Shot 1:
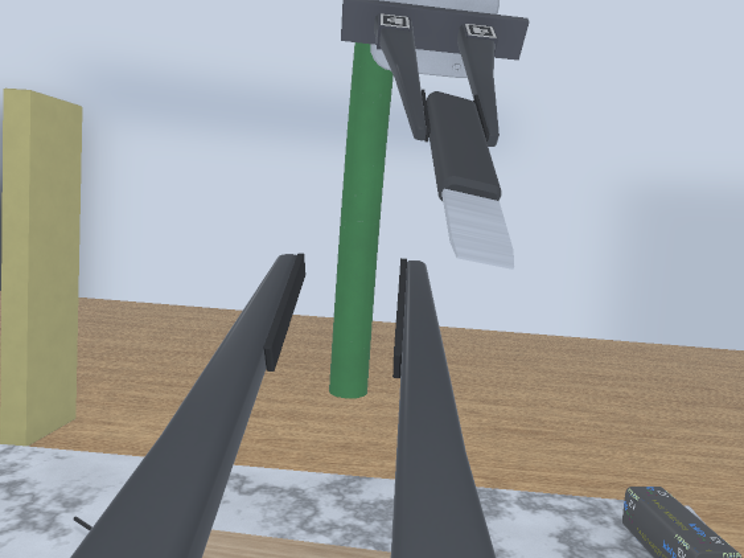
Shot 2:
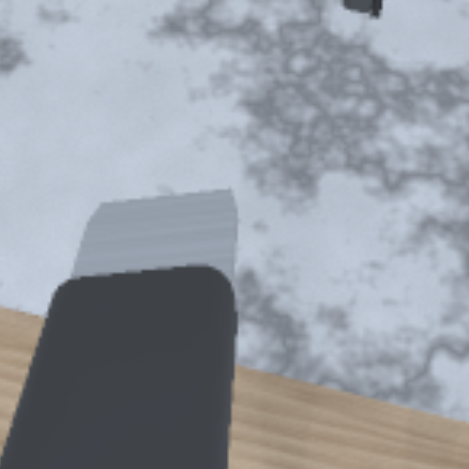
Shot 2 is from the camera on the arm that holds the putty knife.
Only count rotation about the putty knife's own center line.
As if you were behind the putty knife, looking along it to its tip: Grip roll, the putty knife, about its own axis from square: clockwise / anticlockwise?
anticlockwise
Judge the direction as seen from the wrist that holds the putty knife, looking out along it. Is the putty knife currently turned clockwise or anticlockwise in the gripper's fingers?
anticlockwise
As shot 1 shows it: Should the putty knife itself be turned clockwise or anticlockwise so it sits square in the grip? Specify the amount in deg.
anticlockwise, 10°
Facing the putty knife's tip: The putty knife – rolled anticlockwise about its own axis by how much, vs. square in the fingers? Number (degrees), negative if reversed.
-10
